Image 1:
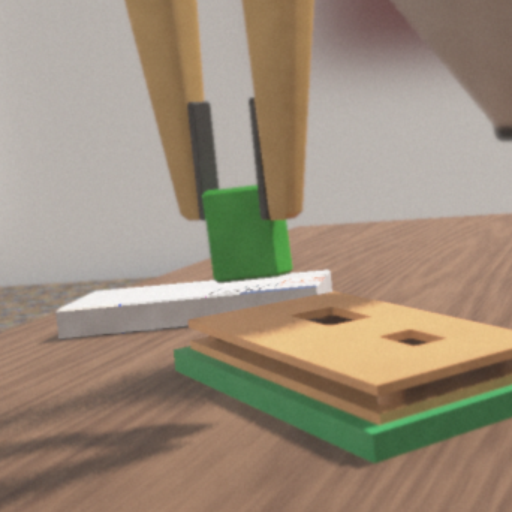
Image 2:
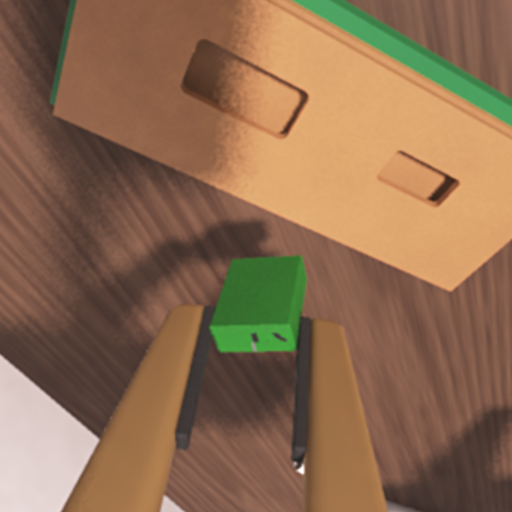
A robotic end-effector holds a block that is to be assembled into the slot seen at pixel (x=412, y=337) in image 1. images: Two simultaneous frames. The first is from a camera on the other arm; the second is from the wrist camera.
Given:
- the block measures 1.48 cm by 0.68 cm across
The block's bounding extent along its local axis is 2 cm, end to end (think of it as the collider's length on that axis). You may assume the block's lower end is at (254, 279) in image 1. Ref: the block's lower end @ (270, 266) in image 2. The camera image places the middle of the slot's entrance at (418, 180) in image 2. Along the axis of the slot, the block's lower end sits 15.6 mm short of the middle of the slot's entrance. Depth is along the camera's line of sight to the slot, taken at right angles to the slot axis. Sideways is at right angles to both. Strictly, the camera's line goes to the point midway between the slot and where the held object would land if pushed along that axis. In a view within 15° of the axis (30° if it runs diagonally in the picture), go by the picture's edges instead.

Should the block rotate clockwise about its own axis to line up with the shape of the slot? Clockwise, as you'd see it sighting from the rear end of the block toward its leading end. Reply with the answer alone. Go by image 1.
Yes
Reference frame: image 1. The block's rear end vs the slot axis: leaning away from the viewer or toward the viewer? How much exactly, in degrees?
Away, 4.9 degrees
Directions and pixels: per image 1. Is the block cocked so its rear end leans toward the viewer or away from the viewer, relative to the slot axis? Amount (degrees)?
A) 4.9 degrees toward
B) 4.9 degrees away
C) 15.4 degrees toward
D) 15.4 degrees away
B
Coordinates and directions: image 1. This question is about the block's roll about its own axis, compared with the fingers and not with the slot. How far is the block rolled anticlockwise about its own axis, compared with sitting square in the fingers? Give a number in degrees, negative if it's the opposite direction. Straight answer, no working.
+16.9
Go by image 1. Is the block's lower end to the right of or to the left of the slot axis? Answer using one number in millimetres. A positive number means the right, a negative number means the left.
-31.2
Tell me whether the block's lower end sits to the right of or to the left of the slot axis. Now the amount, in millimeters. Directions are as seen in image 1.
Left, 31.2 mm
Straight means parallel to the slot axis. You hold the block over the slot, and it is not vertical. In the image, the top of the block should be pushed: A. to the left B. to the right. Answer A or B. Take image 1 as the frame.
B
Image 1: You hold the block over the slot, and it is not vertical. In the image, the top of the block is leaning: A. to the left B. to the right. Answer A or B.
A
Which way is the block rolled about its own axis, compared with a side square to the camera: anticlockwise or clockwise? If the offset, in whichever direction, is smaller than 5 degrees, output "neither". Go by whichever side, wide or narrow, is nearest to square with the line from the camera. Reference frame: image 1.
Clockwise
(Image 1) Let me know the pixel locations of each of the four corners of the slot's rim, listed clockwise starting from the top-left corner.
(377, 336), (410, 328), (448, 338), (414, 346)
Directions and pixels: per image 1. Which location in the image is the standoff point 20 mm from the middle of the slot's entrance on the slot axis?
(404, 248)
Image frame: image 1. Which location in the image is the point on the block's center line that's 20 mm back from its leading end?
(242, 188)
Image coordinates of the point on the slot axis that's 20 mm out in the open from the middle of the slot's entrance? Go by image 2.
(433, 243)
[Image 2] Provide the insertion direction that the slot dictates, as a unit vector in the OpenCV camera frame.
[0.08, -0.67, 0.73]
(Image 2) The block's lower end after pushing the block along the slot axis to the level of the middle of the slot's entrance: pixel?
(275, 219)
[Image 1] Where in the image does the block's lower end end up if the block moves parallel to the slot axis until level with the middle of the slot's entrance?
(261, 349)
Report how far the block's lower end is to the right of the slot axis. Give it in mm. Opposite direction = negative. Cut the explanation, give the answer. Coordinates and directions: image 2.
-31.4
